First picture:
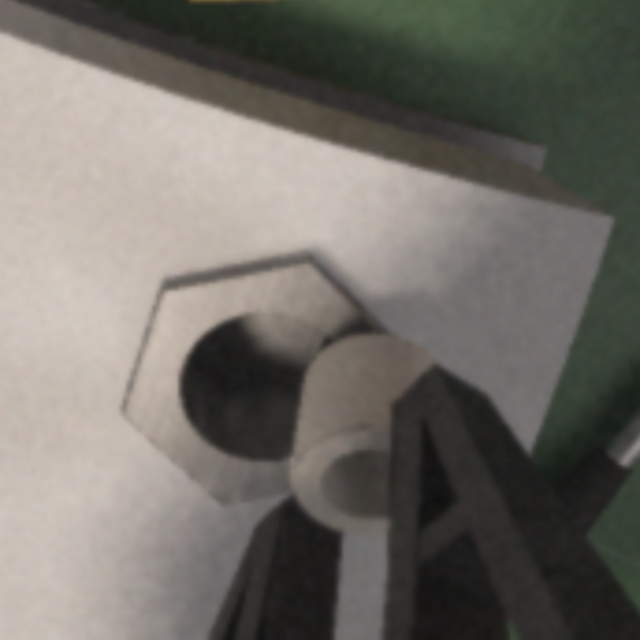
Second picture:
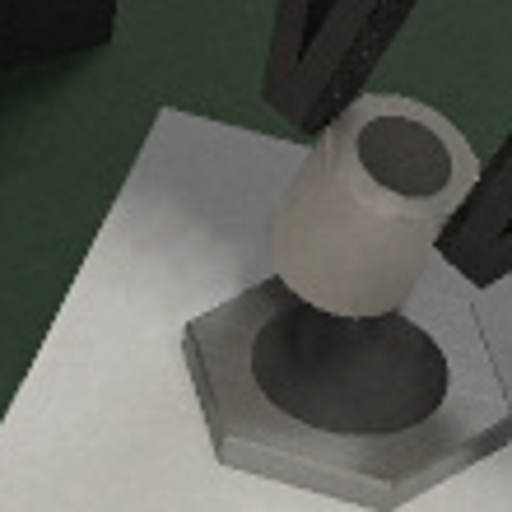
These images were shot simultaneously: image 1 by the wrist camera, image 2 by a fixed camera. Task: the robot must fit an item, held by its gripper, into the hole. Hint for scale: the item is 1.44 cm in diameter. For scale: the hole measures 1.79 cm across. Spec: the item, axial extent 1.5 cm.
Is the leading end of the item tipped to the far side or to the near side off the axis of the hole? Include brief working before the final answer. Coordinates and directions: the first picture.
Leading end at (376, 390)
10 mm back along its center line: (373, 451)
If it were straight, that would be at (392, 429)
The difference has a component of 18.0 px to the far side
At about 9.1 px/mm, that's 18.0 / 9.1 = 2.0 mm
Its rear end leans asin(2.0 / 10) = 12° that way, so its leading end points to the near side
Answer: near side
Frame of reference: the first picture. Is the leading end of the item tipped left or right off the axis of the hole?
right
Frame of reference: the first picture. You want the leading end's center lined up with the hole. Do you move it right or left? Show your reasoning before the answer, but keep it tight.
Leading end at (376, 390), hole at (265, 389)
Gap along the axis ≈ 4.1 mm
Pushed straight in, it lands at (370, 375)
Its miss has a component of 105.0 px right
Scale that way ≈ 9.67 px/mm
Offset = 105.0 / 9.67 = 10.9 mm
Answer: left
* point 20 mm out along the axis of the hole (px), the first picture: (277, 473)
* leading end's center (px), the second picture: (339, 252)
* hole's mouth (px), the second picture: (349, 367)
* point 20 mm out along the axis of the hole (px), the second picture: (381, 203)
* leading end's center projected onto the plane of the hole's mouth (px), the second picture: (333, 285)
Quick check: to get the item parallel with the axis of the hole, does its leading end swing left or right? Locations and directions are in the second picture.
right
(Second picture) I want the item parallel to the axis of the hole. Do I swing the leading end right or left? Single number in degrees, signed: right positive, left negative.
15
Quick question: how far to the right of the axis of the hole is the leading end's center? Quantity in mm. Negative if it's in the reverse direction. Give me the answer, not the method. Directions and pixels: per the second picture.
-2.8
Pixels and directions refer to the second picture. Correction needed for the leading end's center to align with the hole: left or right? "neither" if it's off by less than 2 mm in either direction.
right
